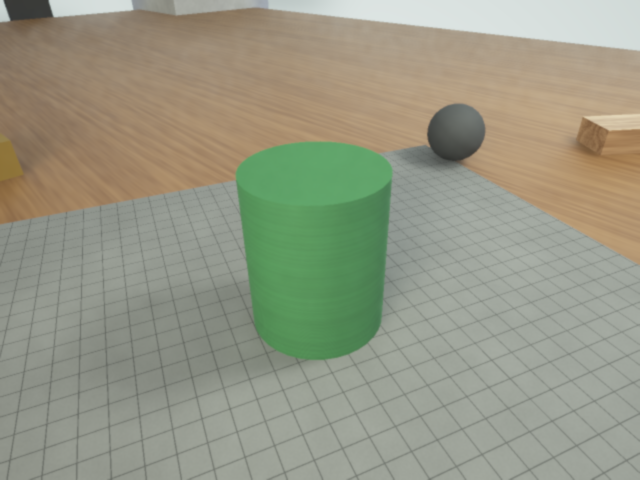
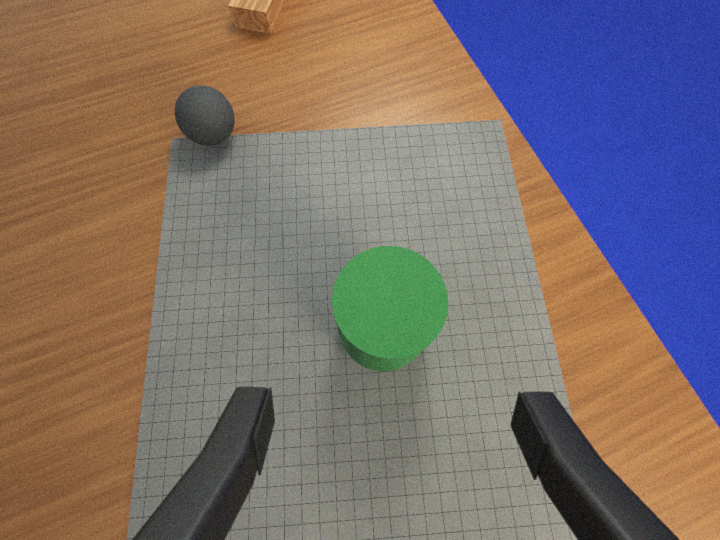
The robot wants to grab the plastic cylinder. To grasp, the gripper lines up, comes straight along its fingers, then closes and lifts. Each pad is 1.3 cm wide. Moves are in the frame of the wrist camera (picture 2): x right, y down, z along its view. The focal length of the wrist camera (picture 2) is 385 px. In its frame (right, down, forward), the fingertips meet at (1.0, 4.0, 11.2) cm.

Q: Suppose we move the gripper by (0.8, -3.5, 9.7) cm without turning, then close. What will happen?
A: It's held firmly, and lifts cleanly.

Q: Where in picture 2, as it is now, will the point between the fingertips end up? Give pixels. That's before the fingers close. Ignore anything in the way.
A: (392, 278)

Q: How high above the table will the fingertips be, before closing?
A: 6.1 cm
